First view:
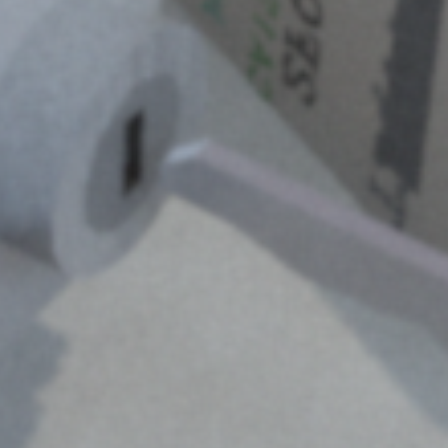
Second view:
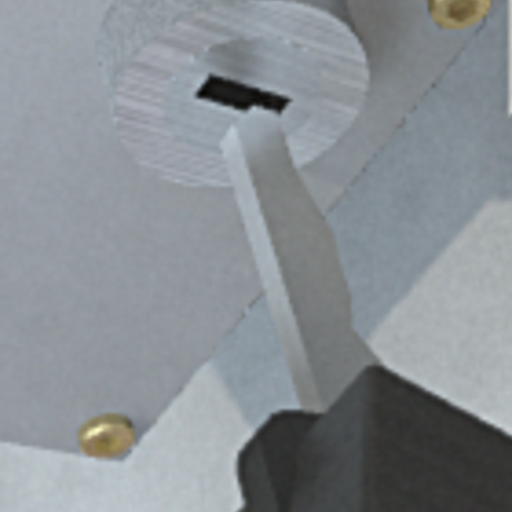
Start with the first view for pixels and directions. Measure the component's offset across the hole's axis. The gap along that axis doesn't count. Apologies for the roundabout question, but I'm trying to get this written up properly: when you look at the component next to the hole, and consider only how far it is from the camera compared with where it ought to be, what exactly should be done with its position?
Move it closer to the camera

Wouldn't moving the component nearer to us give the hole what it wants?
Yes
